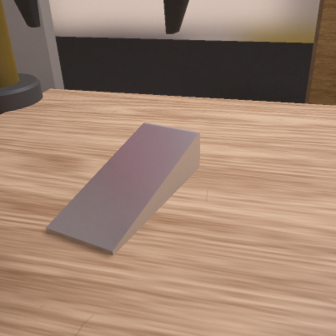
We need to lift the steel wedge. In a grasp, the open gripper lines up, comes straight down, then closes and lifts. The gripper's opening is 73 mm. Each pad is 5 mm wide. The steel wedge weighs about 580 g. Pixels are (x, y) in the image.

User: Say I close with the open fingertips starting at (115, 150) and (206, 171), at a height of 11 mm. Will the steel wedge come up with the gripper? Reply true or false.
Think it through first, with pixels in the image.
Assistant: Way in: clear.
The fingers overlap it by 12 mm from their tips.
Width at the pads: 45 mm
Once gripped, the pads press on it head-on.
Weight: about 580 g
Center of mass: (144, 172), 16 mm horizontally from the middle of where it's gripped
The pads can hold that.
Answer: true
